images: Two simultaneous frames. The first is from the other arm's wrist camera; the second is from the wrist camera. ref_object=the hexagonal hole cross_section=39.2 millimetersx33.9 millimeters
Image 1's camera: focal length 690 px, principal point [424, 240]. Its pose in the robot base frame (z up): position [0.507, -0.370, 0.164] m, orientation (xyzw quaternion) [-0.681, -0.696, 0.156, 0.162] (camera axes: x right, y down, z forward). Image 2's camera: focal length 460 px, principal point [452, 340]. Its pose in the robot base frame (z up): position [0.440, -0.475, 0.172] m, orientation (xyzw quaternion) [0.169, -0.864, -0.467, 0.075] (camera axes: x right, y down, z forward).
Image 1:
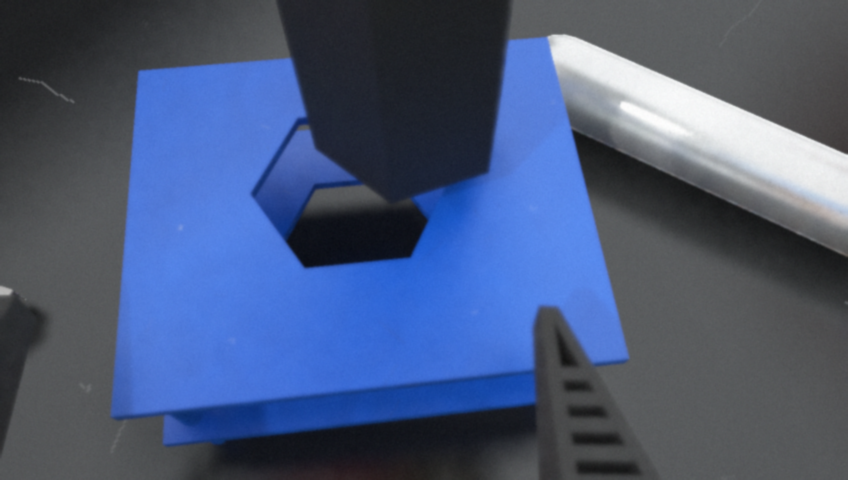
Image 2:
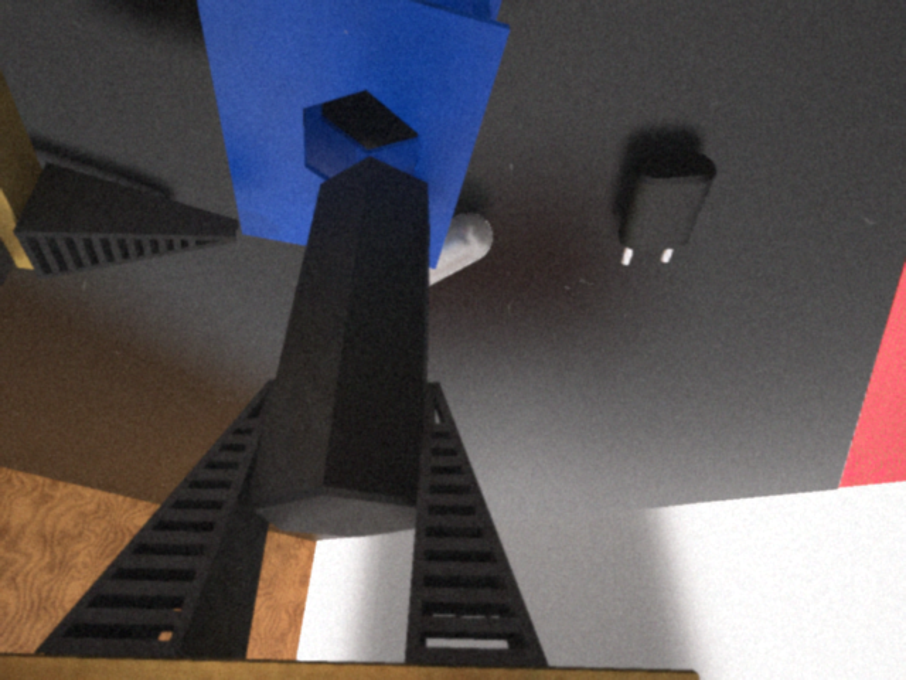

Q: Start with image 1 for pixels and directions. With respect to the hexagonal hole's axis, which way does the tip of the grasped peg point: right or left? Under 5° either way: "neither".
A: neither
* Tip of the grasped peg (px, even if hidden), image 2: [378, 205]
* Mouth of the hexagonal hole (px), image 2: [361, 152]
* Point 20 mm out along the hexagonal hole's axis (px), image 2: [351, 195]
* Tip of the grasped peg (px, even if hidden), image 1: [410, 124]
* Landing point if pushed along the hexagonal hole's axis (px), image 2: [381, 190]
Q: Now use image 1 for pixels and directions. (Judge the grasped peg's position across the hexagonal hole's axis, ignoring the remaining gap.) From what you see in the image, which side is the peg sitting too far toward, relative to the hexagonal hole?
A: The right
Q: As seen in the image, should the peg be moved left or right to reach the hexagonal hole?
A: Left
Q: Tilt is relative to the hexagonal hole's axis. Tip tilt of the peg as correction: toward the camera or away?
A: As correction, the tip should be tilted 2° away from the camera.
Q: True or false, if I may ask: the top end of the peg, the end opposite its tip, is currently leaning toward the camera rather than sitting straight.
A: False
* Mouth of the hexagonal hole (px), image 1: [351, 184]
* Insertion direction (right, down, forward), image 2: [0.03, -0.83, 0.55]
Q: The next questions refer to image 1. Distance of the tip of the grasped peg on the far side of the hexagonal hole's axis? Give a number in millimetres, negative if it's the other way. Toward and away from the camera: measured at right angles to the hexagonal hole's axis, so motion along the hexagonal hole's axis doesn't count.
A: 7.7
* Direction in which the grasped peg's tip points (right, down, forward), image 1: [0.02, 0.47, 0.88]
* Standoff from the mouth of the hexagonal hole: 7.6 mm
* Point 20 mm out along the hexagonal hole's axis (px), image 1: [341, 123]
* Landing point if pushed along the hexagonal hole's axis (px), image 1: [410, 146]
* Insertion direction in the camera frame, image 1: [-0.01, 0.44, 0.90]
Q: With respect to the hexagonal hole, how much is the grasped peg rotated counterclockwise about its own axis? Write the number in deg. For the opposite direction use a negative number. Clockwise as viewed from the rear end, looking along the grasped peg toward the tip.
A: 13
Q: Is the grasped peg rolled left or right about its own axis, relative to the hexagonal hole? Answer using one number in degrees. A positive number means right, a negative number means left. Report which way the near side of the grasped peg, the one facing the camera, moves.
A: 13
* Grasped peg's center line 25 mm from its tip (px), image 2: [372, 262]
